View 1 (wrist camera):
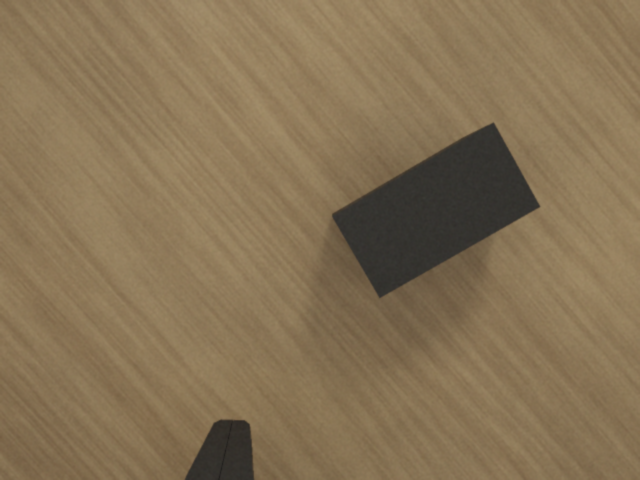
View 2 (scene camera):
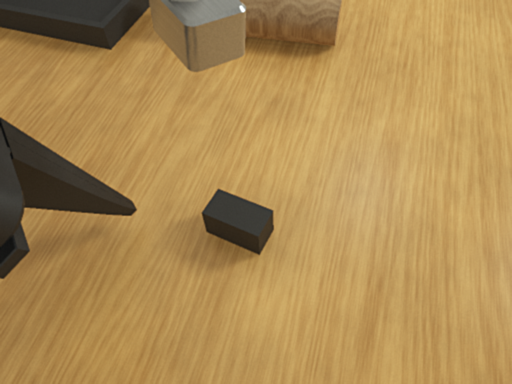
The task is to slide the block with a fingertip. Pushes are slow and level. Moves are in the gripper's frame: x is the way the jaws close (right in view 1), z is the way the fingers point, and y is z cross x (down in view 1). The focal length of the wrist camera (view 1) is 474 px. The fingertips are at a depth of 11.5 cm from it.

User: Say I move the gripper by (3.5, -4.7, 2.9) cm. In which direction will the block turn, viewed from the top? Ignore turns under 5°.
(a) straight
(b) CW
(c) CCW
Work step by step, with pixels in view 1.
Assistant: The push goes from (234, 425) to (388, 201).
In view 1, it goes mostly up.
The center of mass is at (424, 210).
The push's line passes left of the center of mass.
Pushing up, left of the center of mass, turns it clockwise.
Answer: b
